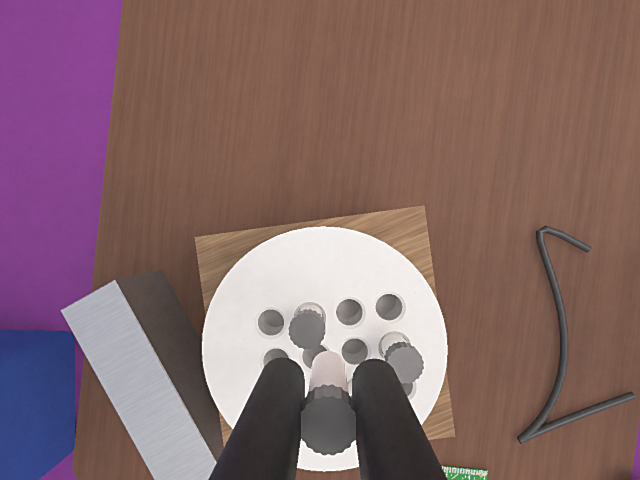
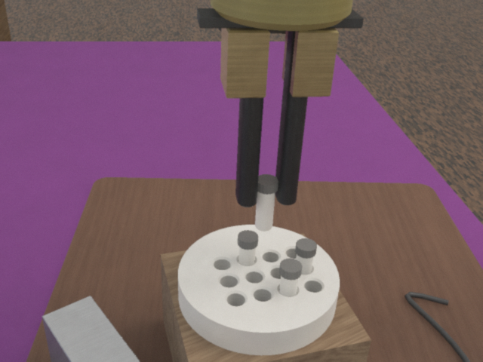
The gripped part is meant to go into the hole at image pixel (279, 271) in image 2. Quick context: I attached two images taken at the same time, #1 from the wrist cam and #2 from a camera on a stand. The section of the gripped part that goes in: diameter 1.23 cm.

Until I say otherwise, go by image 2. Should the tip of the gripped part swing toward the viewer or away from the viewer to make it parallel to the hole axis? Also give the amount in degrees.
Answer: 0 deg
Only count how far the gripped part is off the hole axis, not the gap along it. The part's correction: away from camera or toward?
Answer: Toward the camera.
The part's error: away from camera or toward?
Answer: Away from the camera.
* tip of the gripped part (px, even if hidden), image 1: (328, 366)
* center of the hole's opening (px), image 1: (354, 352)
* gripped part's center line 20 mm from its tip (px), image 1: (328, 391)
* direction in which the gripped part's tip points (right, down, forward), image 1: [0.03, -0.01, 1.00]
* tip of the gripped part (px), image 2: (263, 226)
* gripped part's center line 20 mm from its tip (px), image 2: (265, 203)
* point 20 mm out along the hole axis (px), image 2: (281, 250)
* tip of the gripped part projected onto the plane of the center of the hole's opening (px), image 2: (260, 266)
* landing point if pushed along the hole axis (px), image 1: (328, 336)
